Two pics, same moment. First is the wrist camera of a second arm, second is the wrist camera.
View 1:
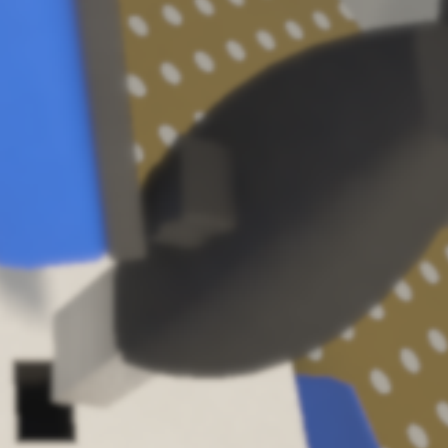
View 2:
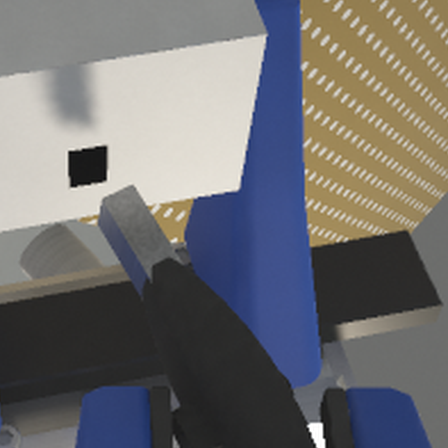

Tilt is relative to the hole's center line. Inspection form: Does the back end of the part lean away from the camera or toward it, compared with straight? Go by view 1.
The back end leans 6° toward the camera.
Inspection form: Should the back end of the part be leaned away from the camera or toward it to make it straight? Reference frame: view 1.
The back end should be leaned 6° away from the camera.
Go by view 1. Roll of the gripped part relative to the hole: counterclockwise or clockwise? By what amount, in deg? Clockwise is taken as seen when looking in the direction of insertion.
Clockwise, 1°
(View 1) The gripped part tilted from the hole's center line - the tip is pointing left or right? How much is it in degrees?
Left, 19°
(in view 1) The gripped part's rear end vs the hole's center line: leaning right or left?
Right
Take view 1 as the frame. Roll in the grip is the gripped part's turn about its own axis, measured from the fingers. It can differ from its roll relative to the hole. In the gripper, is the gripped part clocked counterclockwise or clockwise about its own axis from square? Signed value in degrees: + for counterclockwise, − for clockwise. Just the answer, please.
-5
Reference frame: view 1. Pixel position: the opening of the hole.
[44, 400]
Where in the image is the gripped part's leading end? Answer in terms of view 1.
[77, 362]
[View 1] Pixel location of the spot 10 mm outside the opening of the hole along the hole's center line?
[58, 329]
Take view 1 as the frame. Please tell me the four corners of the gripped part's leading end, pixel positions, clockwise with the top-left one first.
[51, 315], [102, 324], [103, 410], [51, 402]
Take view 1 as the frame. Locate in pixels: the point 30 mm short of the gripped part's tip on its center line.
[320, 181]
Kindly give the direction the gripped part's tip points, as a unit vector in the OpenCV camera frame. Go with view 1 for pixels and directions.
[-0.30, 0.43, 0.85]
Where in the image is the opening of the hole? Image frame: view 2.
[88, 166]
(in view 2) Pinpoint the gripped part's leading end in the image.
[114, 203]
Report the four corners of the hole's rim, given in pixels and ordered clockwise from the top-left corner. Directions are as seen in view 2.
[69, 151], [106, 145], [106, 181], [70, 187]
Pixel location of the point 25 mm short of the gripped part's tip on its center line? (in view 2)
[236, 404]
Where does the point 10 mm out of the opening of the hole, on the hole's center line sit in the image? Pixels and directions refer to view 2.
[107, 241]
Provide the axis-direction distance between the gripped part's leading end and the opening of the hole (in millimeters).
5.5 mm
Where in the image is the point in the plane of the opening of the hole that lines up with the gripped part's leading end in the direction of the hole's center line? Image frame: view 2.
[103, 163]
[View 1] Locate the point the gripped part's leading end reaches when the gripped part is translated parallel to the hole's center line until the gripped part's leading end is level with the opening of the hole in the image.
[68, 399]
